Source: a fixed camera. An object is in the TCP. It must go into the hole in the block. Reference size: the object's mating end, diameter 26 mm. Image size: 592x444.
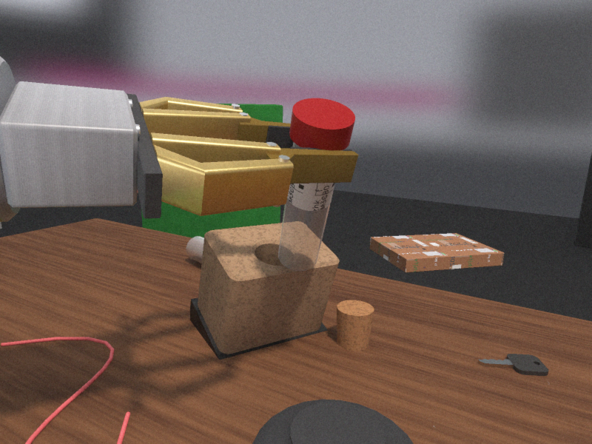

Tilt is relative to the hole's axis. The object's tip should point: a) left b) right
a

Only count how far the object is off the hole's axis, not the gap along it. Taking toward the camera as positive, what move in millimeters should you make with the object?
-8.6 mm

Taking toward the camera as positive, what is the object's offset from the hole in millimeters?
8.6 mm

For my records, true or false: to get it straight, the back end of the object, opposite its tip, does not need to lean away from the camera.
False

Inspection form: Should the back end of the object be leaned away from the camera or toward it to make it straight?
The back end should be leaned 13.6° away from the camera.

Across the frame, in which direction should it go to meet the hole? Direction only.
left
